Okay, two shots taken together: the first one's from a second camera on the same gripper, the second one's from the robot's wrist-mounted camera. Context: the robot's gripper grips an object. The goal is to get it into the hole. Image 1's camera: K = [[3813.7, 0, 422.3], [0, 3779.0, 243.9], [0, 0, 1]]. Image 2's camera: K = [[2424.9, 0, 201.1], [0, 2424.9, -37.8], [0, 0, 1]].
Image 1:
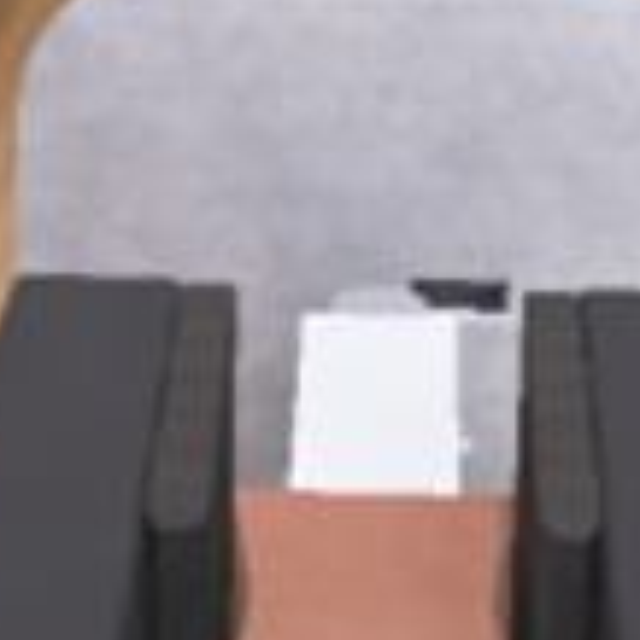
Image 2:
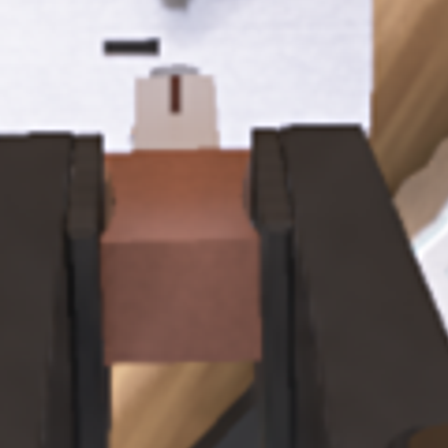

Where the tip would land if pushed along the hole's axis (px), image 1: (379, 287)

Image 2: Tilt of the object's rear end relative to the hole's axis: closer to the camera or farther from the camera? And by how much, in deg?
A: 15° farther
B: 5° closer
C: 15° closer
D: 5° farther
C

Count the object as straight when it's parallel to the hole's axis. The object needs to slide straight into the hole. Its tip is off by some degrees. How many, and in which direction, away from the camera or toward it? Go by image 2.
15 degrees, away from the camera.
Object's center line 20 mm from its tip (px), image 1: (374, 482)
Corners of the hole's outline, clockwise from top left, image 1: (409, 279), (509, 282), (508, 313), (409, 311)
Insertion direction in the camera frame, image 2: [-0.01, -0.50, 0.87]
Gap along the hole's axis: 0.0024 m
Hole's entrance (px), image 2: (131, 48)
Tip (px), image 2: (174, 67)
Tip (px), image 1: (379, 292)
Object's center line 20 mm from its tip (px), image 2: (177, 154)
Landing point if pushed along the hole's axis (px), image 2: (174, 50)
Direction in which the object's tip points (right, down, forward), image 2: [-0.02, -0.26, 0.97]
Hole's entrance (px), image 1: (459, 296)
